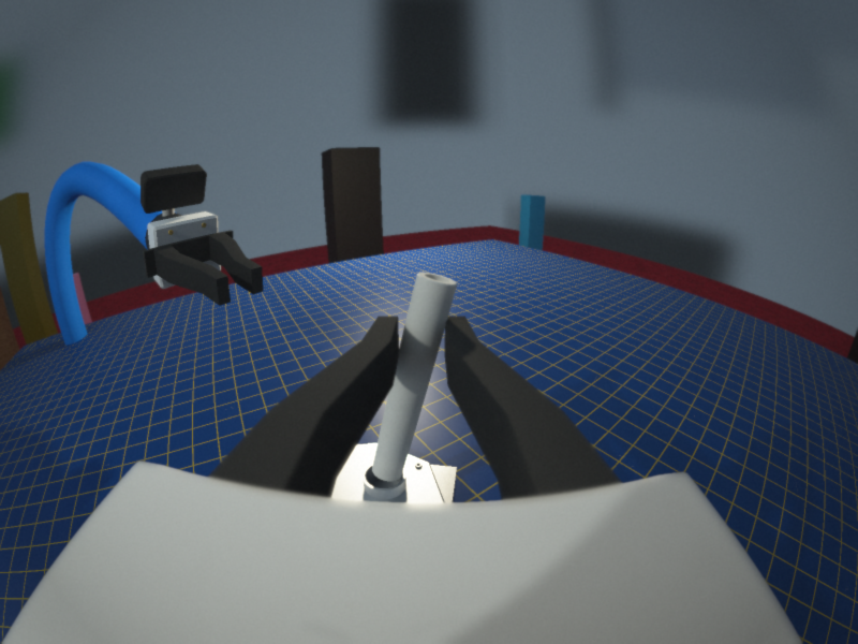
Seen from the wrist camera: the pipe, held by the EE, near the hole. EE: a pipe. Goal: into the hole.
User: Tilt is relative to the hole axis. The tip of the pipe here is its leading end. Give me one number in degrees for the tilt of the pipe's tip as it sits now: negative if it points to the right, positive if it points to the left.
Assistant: +14°
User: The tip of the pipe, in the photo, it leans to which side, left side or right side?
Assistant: left
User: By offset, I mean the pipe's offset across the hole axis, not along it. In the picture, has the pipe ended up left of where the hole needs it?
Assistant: No
